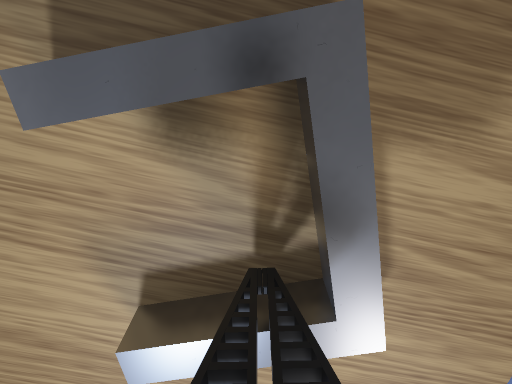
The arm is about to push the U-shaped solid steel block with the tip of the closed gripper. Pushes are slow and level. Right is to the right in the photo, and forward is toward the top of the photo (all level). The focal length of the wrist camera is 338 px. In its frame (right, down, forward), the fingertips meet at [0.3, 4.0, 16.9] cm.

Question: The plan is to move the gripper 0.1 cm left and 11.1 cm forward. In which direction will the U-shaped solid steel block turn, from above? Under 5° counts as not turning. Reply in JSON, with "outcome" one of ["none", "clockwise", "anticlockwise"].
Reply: {"outcome": "none"}

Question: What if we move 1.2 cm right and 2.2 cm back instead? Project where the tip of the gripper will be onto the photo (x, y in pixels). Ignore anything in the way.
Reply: [285, 308]
